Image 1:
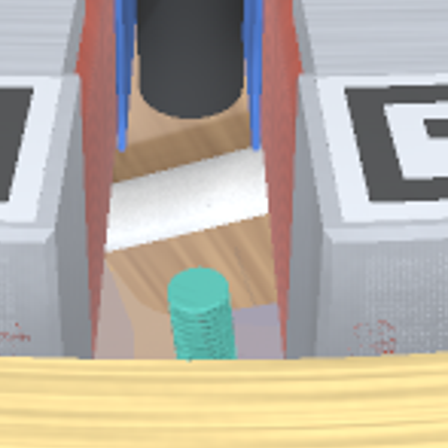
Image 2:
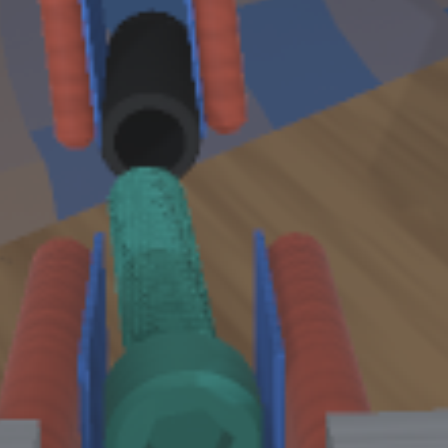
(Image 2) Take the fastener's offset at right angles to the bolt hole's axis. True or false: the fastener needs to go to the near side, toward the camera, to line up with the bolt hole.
False
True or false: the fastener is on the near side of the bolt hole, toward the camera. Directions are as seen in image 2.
True
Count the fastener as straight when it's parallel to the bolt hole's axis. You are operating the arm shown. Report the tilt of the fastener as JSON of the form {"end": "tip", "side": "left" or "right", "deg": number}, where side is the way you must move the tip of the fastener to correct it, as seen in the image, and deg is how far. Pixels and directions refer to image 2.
{"end": "tip", "side": "right", "deg": 4}
